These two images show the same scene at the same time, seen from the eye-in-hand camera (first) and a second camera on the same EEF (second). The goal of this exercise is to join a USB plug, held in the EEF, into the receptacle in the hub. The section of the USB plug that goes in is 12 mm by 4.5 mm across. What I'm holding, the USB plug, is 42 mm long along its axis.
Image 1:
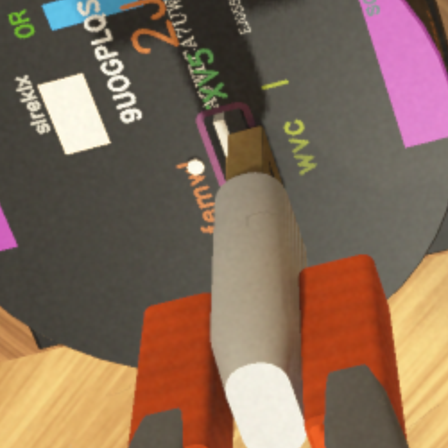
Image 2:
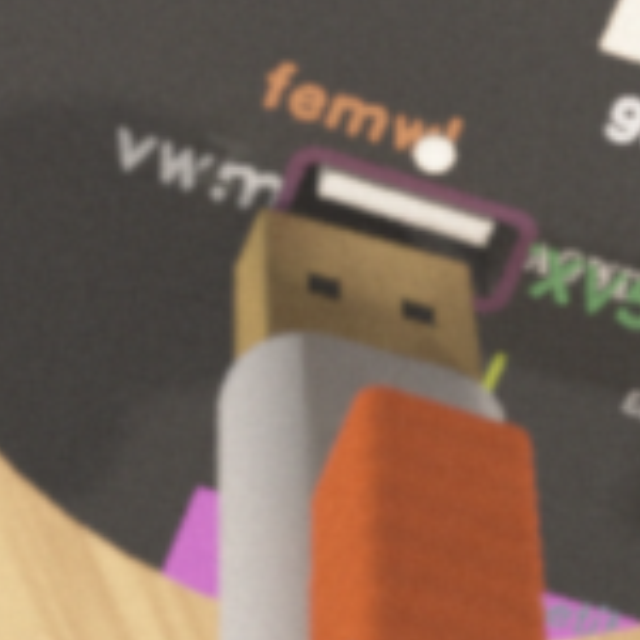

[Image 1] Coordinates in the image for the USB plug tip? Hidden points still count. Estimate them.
(259, 171)
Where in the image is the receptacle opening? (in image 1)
(237, 155)
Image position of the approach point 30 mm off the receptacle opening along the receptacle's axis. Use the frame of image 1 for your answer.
(231, 322)
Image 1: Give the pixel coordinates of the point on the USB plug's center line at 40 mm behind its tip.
(265, 396)
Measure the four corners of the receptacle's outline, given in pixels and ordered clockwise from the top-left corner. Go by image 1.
(201, 117), (241, 107), (272, 191), (232, 201)
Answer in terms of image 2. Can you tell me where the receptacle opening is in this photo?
(400, 230)
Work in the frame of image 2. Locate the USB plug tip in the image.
(352, 266)
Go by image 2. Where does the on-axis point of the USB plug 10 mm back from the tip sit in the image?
(360, 385)
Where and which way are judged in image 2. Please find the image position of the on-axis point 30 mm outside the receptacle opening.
(411, 597)
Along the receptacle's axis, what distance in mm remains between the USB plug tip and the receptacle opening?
1.5 mm
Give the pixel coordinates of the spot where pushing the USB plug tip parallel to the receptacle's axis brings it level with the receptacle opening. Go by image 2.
(352, 251)
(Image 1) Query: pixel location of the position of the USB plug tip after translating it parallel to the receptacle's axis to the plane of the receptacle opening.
(259, 164)
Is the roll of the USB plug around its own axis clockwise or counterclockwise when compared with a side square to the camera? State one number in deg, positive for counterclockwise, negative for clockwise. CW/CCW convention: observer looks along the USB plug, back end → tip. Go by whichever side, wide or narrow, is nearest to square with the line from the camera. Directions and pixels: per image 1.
16
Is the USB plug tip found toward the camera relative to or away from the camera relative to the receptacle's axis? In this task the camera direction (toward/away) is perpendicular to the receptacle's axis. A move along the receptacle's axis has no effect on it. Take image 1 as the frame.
away
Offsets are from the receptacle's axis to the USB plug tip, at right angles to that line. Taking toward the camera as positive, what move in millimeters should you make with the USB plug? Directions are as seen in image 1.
1.3 mm
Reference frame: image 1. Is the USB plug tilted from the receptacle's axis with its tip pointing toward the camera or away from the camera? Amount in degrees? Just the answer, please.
away, 4°
